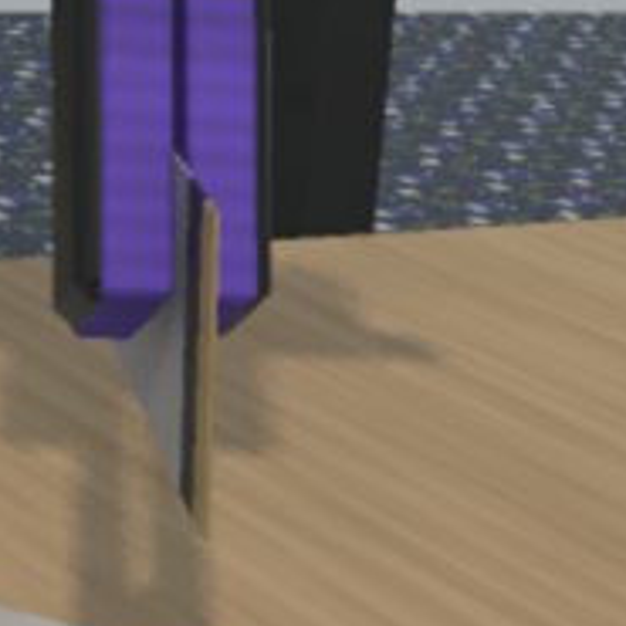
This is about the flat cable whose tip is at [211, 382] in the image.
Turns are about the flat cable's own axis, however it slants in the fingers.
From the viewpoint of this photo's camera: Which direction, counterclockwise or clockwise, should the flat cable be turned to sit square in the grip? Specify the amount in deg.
clockwise, 3.0°
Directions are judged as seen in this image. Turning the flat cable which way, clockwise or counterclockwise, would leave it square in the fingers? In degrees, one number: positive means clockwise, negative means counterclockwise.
3.0
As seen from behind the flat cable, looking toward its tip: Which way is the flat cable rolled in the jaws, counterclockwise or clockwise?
clockwise
